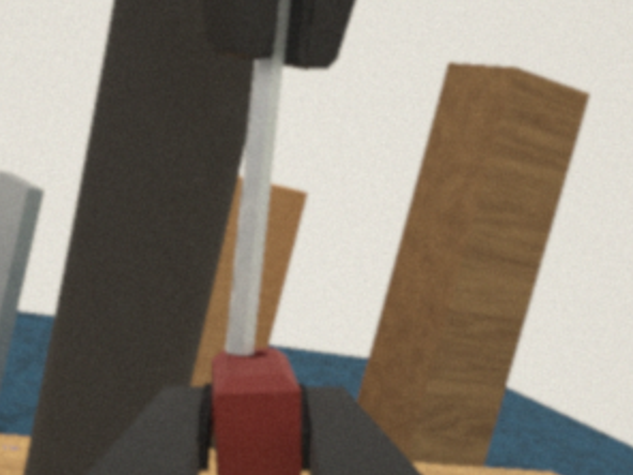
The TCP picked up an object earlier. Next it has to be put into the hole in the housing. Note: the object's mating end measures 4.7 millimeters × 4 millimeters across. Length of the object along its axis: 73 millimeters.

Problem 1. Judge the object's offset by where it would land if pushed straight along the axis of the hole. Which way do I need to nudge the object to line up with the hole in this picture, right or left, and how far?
Right, 2.3 mm
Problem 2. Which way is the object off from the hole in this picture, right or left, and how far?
Left, 2.3 mm
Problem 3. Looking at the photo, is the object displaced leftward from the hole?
Yes
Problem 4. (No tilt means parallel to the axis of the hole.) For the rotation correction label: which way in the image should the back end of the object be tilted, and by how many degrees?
Left, 6°
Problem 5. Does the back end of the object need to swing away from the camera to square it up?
No
